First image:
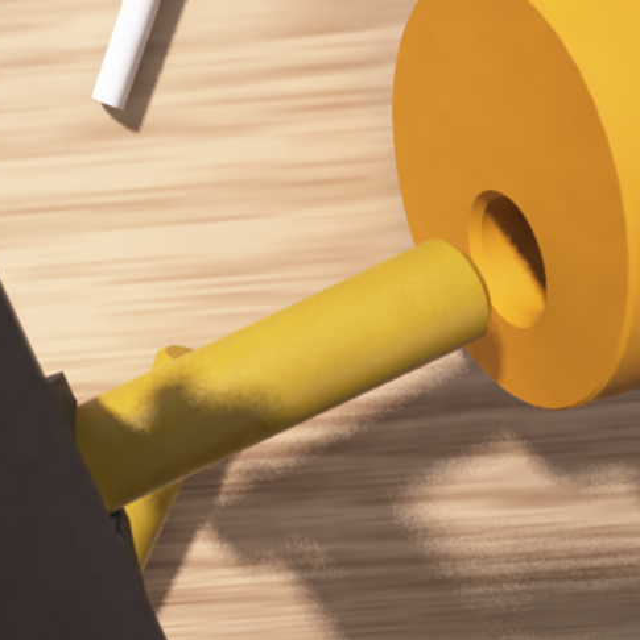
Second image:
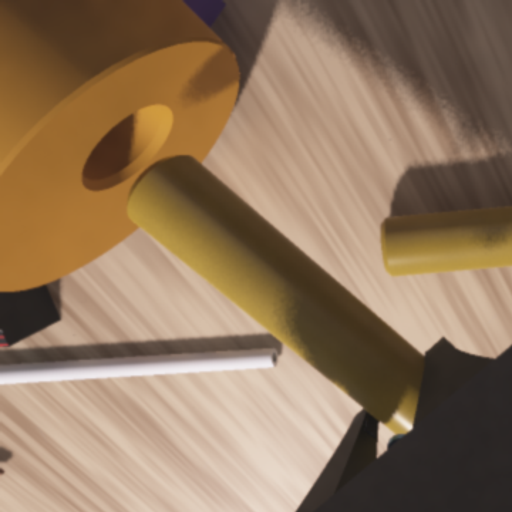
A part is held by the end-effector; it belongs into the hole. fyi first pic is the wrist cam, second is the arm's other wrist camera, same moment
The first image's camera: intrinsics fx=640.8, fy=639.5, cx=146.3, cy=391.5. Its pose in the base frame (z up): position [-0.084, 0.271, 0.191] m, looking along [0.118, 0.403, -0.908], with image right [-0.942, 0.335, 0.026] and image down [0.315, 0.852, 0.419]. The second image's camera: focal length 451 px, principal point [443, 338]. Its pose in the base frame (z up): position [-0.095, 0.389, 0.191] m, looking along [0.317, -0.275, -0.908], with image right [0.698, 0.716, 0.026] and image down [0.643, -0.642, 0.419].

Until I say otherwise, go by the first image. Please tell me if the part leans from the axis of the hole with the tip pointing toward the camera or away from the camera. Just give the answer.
Away
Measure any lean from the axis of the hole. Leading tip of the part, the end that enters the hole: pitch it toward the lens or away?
Toward the lens
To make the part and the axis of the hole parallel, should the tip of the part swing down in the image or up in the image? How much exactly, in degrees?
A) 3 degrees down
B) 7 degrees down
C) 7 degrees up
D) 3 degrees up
B
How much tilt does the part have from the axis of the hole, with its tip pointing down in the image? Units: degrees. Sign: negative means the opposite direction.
-7
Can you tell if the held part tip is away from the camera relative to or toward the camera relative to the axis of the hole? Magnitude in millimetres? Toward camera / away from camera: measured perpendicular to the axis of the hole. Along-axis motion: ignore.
Toward, 5 mm
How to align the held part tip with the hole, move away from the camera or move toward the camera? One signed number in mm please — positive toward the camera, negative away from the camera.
-5
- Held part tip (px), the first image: [460, 286]
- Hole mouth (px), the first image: [503, 260]
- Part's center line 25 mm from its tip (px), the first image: [350, 338]
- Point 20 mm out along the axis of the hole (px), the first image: [411, 291]
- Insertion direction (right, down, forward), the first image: [0.94, -0.31, -0.12]
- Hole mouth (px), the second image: [130, 149]
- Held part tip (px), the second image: [158, 184]
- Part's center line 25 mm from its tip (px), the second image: [235, 248]
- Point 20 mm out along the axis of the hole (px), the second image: [194, 203]
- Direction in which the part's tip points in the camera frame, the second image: [-0.74, -0.65, -0.17]
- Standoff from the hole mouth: 12 mm
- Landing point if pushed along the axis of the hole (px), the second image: [116, 149]
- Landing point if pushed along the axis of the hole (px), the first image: [518, 267]
